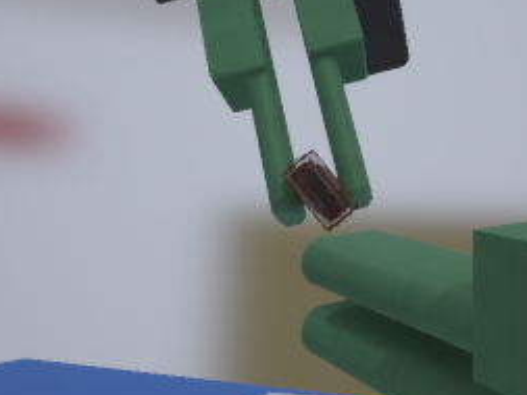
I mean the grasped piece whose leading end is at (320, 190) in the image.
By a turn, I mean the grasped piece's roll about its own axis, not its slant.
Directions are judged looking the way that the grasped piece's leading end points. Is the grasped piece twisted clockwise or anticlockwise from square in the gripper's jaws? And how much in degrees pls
26° clockwise
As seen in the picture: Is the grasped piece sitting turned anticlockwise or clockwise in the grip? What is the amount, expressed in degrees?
26° anticlockwise
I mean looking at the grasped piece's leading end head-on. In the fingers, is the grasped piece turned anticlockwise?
yes
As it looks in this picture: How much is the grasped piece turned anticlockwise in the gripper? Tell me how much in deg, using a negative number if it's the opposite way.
+26
